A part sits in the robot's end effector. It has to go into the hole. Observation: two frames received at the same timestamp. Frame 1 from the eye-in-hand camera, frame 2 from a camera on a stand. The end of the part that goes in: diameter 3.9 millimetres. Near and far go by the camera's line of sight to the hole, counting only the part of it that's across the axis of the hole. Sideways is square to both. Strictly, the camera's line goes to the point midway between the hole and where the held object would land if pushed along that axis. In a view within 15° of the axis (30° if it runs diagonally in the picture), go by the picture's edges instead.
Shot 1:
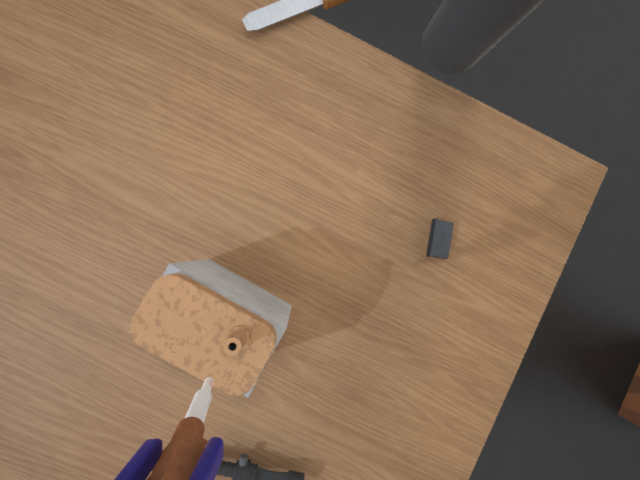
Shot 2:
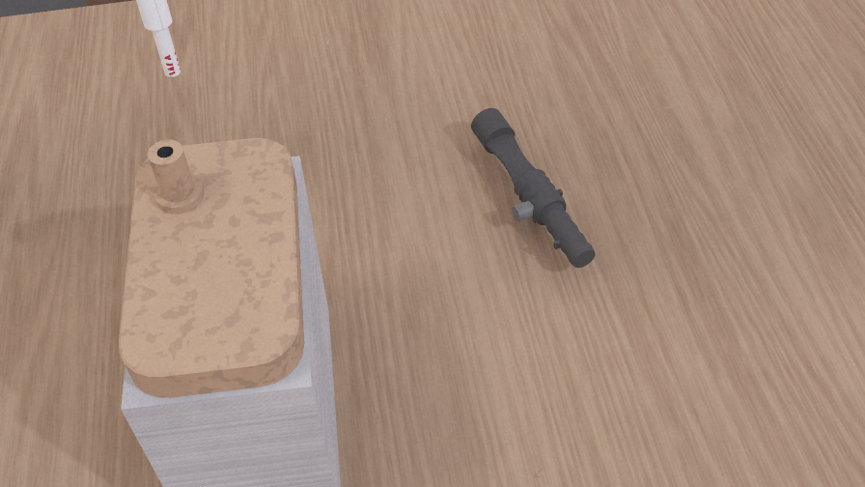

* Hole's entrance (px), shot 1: [232, 346]
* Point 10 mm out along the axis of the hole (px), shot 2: [156, 124]
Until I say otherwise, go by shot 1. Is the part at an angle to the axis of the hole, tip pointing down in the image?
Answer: No
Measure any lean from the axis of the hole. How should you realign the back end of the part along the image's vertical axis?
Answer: Tilt it up
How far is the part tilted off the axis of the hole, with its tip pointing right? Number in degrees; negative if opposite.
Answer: -7.2
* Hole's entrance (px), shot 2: [165, 151]
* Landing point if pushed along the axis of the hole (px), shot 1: [224, 360]
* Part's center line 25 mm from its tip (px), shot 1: [197, 411]
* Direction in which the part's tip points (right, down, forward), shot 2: [0.07, 0.73, 0.68]
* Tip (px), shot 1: [209, 381]
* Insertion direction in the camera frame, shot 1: [-0.05, 0.04, 1.00]
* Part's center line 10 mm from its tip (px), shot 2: [162, 37]
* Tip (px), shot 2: [173, 72]
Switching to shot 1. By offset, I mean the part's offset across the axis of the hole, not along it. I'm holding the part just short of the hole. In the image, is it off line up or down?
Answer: down
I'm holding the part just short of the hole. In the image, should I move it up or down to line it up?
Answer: up
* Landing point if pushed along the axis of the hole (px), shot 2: [196, 149]
